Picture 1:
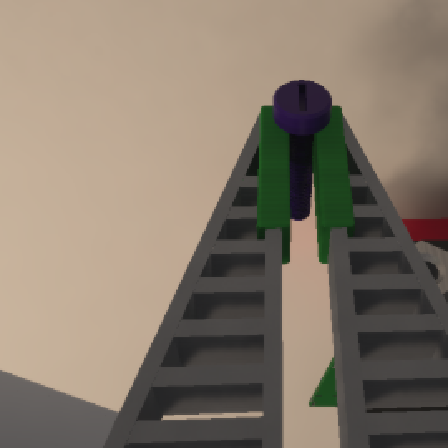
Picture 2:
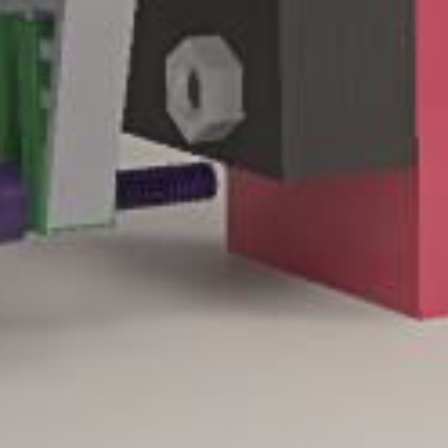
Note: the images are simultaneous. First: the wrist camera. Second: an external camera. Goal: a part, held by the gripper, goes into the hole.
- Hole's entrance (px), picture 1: (427, 268)
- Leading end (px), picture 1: (298, 211)
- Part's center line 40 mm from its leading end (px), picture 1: (301, 118)
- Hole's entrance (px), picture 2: (187, 90)
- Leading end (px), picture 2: (209, 180)
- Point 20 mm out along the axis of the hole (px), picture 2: (100, 98)
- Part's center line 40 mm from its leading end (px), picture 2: (19, 202)
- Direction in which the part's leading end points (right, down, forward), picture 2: [0.83, -0.12, 0.55]
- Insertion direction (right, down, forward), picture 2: [0.83, -0.12, 0.55]
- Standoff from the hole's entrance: 0.0172 m
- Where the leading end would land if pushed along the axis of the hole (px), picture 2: (286, 171)
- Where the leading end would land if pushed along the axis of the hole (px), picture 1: (296, 242)
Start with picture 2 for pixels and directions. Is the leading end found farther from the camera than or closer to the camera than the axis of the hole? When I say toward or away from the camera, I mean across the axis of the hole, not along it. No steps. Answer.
Closer
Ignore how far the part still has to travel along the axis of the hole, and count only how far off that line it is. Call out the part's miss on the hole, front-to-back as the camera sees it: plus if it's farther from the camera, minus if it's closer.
-39.6 mm
